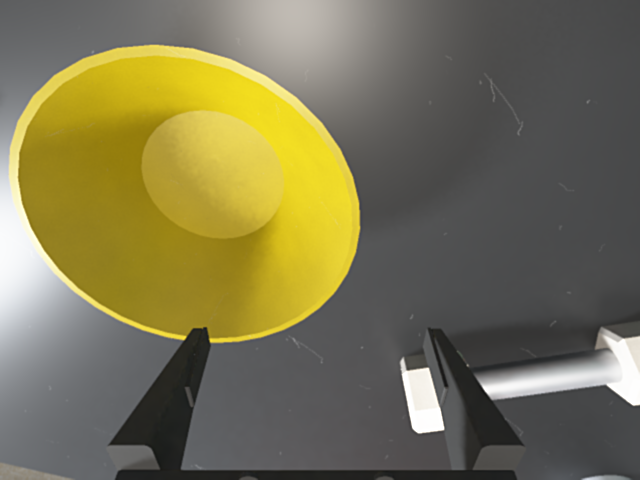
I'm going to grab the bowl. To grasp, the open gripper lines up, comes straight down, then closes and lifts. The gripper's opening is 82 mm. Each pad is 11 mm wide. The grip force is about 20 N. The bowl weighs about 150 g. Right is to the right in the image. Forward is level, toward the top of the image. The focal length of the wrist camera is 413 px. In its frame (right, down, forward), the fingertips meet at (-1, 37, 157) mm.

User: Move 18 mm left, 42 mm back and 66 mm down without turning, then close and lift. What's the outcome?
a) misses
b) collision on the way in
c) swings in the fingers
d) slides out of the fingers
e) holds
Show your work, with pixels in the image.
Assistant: Open fingertips: (213, 299) and (357, 299)
Their height above the table: 40 mm
Way in: clear.
The fingers overlap it by 13 mm from their tips.
Width at the pads: 39 mm
Once gripped, the pads press on it about 25° from head-on.
Weight: about 150 g
Center of mass: (206, 196), 71 mm horizontally from the middle of where it's gripped
That's more twist than the pads can resist.
Answer: c

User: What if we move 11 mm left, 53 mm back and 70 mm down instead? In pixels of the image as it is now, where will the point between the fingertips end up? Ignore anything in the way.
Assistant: (300, 307)

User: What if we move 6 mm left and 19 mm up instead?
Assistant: (298, 378)

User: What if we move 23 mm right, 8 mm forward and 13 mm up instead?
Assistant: (384, 348)

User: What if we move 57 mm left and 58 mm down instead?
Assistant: (201, 247)

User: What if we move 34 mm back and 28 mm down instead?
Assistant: (317, 341)

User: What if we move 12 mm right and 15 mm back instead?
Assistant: (347, 362)

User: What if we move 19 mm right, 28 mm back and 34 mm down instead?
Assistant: (356, 323)

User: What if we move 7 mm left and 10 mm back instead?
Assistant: (298, 353)
